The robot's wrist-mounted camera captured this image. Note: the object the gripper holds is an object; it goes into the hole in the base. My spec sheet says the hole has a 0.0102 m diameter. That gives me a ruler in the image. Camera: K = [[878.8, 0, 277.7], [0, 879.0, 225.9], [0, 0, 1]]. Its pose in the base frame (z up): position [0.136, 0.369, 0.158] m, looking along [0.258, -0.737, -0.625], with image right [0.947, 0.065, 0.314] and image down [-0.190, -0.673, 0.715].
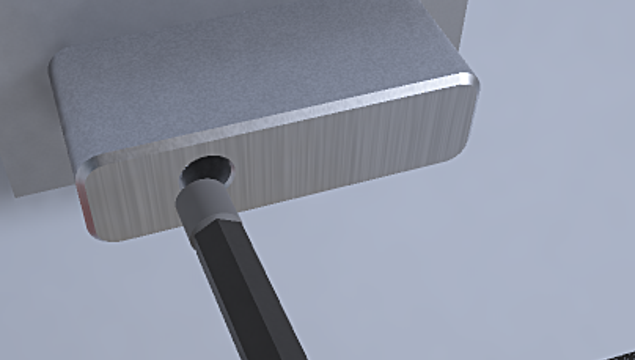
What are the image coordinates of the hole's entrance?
(207, 177)
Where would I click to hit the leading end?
(199, 195)
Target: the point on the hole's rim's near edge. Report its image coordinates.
(200, 160)
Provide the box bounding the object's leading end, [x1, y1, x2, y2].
[179, 179, 219, 211]
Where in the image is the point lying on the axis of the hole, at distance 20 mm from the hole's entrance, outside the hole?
(236, 251)
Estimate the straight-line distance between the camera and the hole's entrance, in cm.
17.4 cm
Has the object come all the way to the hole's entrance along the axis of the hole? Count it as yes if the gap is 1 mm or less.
No
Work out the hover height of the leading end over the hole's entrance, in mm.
14
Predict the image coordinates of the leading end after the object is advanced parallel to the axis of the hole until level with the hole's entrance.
(179, 142)
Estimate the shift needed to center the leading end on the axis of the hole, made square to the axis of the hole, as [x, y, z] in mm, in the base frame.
[5.3, -10.4, 0.0]
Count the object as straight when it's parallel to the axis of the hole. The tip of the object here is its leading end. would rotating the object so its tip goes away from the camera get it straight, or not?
no
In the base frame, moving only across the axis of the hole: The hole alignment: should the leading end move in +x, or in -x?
+x
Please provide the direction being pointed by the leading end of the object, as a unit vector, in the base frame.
[-0.03, -0.06, -1.00]
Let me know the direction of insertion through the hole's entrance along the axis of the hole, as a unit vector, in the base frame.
[0.00, 0.00, -1.00]
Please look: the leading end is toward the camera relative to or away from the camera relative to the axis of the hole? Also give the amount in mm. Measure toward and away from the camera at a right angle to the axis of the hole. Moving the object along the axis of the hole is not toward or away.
11 mm toward
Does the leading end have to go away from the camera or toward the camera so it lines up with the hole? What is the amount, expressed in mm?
11 mm away
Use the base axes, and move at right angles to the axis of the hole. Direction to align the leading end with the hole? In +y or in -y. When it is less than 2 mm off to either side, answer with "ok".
-y
